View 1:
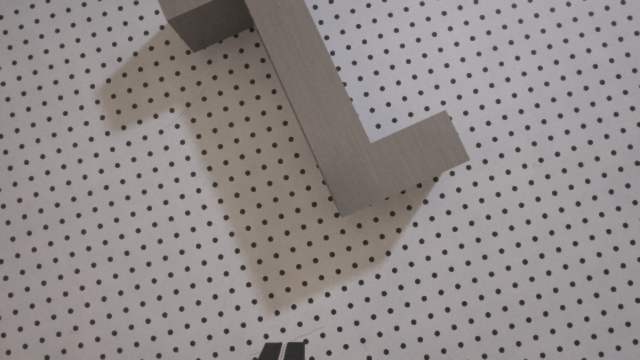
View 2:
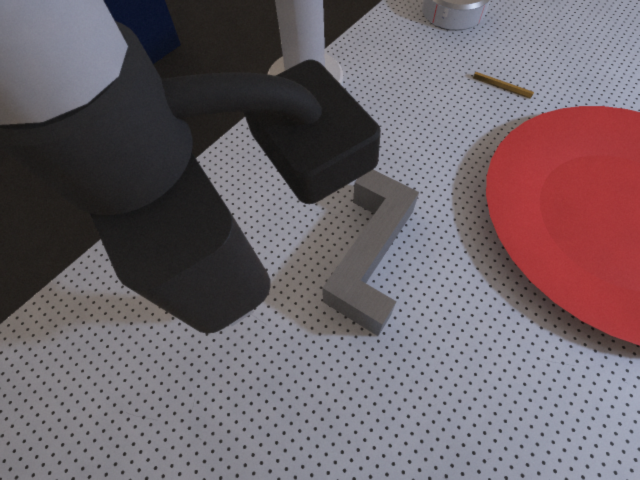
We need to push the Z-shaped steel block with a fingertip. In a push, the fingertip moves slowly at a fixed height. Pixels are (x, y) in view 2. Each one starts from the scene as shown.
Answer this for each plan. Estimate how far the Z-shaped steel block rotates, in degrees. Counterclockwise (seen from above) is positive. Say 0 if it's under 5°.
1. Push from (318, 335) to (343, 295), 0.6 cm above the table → 0
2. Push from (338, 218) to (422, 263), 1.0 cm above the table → -31
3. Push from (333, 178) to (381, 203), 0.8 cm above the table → -20
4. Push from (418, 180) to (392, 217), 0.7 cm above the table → 0
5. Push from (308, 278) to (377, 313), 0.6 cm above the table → 35
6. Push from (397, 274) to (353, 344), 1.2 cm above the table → -19
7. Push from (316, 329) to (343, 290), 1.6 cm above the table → 0
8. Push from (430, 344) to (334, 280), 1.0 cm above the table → -37
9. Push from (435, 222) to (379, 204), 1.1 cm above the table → 26
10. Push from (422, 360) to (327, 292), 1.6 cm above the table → -30
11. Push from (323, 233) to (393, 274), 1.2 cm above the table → 31
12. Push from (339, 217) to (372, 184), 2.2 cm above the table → -12
